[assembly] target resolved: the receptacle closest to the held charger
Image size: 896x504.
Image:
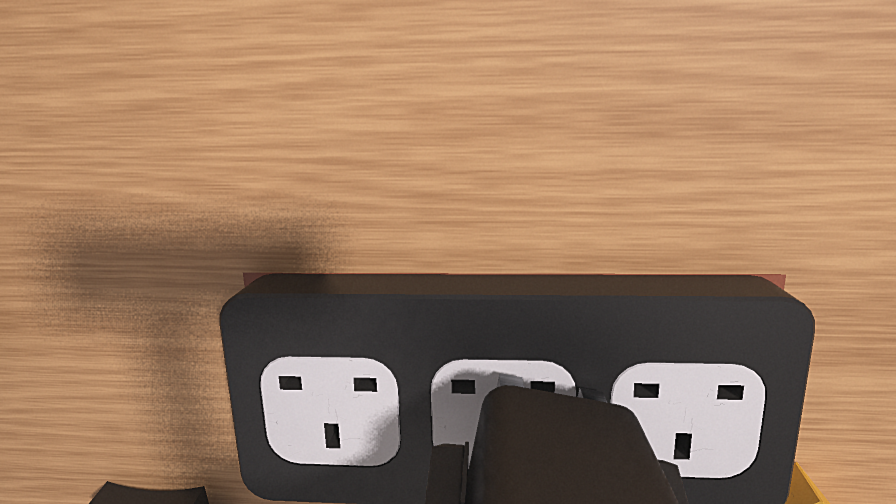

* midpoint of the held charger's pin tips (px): [541, 418]
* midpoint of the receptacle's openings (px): [502, 417]
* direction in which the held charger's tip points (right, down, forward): [0.06, -0.26, 0.96]
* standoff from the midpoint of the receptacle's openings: 2.5 mm
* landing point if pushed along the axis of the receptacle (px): [541, 413]
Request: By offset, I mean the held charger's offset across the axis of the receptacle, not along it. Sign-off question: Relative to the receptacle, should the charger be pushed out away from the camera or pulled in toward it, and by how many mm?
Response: Out away from the camera, 0.8 mm
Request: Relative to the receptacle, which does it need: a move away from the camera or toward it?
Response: away
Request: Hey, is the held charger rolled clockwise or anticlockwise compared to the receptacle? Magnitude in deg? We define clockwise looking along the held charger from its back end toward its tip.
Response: clockwise, 11°
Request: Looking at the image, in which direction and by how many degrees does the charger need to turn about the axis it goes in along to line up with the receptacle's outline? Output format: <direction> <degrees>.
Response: counterclockwise 11
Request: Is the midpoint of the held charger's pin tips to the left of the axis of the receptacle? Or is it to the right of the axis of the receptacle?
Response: right
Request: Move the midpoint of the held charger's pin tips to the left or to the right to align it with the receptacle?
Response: left
